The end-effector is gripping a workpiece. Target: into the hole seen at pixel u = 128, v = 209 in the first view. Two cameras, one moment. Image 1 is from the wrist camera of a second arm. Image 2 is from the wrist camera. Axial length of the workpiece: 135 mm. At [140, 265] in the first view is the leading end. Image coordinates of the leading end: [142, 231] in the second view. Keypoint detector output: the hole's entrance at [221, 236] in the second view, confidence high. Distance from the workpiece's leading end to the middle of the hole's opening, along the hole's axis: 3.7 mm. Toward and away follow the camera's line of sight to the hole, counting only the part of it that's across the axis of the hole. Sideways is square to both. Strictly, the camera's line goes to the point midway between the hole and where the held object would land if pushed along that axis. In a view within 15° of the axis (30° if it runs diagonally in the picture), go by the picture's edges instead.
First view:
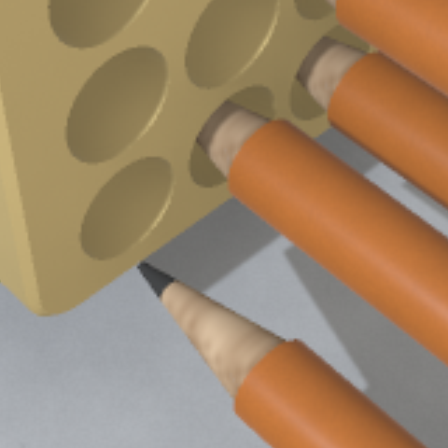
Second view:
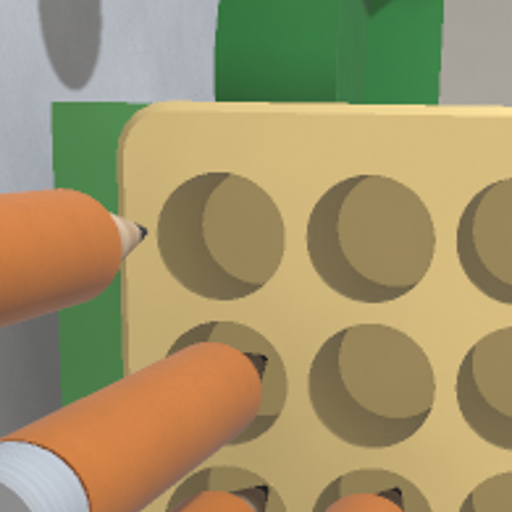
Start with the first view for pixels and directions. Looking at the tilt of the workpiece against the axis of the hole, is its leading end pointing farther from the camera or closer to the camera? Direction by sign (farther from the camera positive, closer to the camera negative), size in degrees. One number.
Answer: 0

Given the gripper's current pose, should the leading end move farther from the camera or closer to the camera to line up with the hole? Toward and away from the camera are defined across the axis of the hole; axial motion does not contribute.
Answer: Closer

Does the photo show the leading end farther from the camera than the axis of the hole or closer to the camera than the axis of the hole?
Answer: Farther

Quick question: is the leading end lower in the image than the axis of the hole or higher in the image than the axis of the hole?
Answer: Lower

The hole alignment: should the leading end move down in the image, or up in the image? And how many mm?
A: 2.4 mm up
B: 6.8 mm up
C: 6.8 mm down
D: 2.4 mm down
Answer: B

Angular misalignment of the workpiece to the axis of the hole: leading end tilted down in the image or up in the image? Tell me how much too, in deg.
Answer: 0°
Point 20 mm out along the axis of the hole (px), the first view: [196, 267]
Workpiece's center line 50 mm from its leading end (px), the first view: [317, 420]
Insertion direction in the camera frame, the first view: [-0.66, -0.57, 0.49]
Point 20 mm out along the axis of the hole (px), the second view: [188, 245]
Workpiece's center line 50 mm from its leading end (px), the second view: [30, 253]
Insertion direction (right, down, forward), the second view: [0.01, -0.13, 0.99]
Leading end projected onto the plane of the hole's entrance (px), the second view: [149, 230]
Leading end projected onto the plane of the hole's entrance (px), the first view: [128, 254]

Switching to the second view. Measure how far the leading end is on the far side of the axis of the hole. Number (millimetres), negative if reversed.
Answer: 12.8

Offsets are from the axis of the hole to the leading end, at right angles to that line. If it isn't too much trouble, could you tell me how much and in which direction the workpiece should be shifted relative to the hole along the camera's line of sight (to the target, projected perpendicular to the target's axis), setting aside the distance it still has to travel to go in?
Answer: 12.8 mm toward the camera
